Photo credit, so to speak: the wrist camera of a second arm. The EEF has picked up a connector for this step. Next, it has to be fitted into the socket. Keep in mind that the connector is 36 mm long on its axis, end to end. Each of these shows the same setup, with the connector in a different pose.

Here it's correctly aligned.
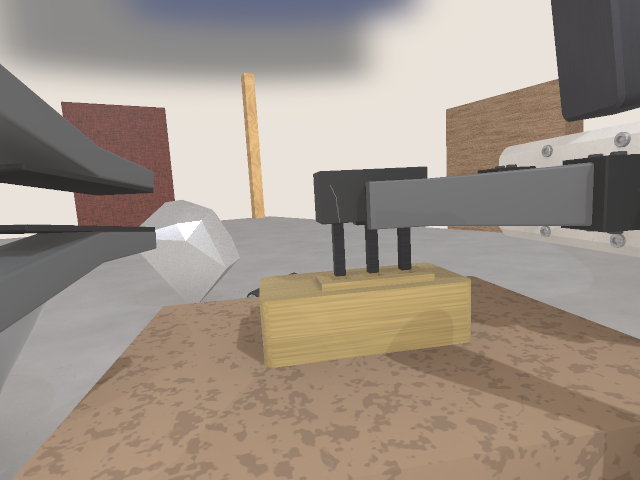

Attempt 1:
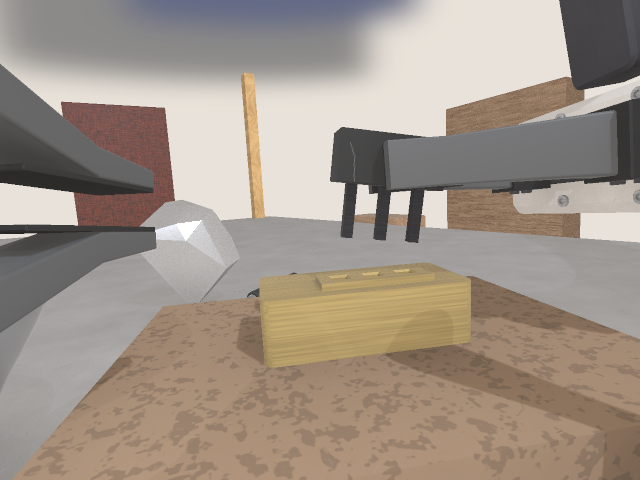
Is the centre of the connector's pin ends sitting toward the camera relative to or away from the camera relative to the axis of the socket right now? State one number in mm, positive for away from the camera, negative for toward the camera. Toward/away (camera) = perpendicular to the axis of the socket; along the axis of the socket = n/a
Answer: +1

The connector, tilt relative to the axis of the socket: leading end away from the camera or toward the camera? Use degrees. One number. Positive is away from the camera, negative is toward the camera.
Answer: -1

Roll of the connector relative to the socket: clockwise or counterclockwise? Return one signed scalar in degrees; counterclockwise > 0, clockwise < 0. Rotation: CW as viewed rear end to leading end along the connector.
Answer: -1
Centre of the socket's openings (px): [372, 274]

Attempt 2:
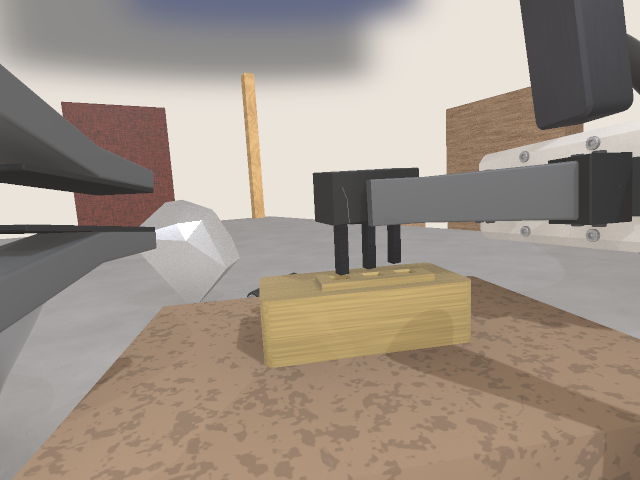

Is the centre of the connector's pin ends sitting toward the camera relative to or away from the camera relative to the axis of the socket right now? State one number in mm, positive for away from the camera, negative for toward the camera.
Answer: +6

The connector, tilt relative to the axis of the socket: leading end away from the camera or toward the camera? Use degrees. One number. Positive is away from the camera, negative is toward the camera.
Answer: +4

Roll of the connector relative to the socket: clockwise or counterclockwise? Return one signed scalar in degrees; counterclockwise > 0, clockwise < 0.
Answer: +20
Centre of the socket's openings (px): [372, 274]

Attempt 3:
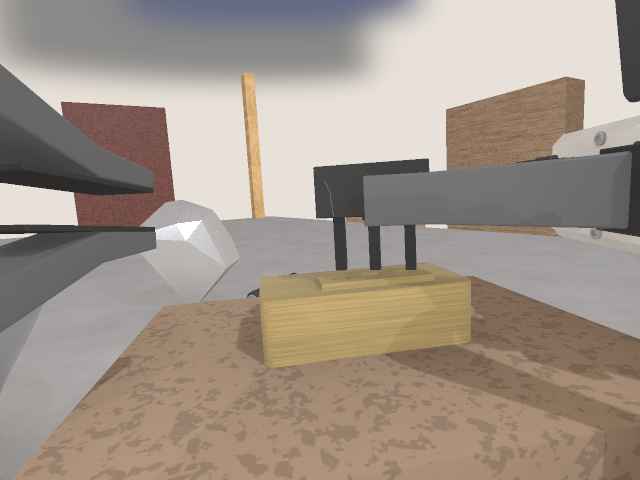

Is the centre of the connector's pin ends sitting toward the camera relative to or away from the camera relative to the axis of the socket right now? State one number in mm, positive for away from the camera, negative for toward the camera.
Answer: -3

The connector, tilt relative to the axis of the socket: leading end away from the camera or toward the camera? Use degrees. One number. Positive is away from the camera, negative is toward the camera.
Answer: 0

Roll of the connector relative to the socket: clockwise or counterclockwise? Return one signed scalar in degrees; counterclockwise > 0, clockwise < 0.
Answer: -23
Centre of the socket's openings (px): [372, 274]

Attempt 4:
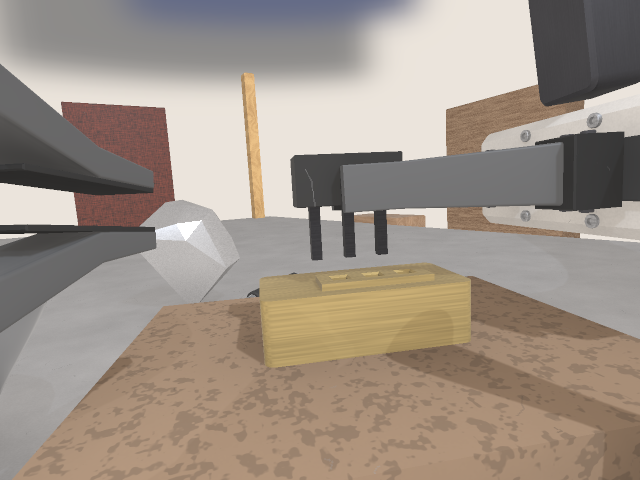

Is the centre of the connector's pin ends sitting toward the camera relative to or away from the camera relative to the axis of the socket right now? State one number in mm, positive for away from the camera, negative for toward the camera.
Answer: +1

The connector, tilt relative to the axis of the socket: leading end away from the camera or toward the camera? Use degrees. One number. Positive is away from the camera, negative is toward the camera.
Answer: 0

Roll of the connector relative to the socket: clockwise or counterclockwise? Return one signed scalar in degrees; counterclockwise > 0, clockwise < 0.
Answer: +1
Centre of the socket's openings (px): [372, 274]

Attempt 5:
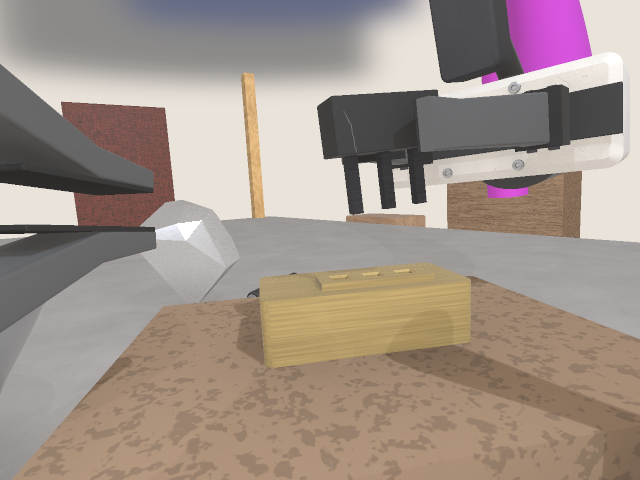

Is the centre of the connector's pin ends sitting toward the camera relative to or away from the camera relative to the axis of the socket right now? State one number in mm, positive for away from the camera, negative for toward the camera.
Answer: -4

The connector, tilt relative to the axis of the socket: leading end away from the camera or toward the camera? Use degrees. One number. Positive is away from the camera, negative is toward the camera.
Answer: +2

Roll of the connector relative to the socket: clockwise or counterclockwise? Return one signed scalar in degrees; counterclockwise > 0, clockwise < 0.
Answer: +10
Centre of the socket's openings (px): [372, 274]

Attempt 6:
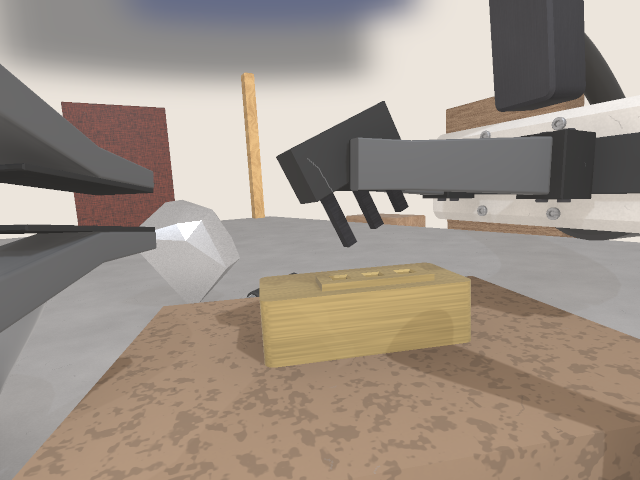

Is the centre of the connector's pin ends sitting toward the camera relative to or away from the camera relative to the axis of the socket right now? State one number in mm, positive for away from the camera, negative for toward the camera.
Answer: -4

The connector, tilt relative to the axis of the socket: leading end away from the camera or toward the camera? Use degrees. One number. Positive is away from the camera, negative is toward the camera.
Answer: +11

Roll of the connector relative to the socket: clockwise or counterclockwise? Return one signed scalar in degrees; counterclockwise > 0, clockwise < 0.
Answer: +17
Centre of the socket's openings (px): [372, 274]

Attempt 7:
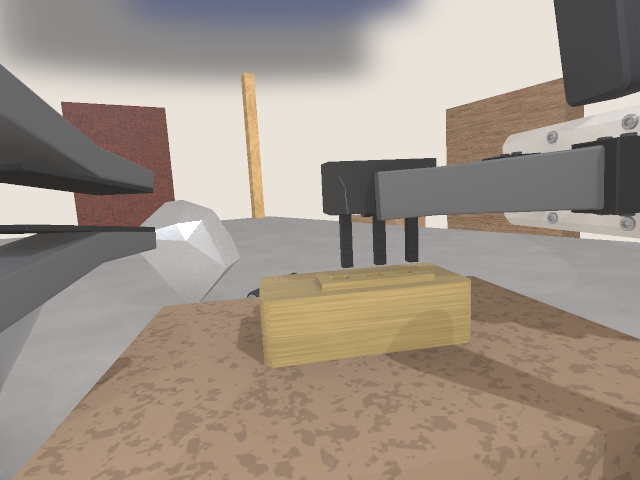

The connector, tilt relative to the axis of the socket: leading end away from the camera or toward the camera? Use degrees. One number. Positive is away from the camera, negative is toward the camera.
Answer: +1

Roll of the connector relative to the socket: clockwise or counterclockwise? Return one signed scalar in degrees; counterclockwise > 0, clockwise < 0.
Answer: +1
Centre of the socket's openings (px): [372, 274]
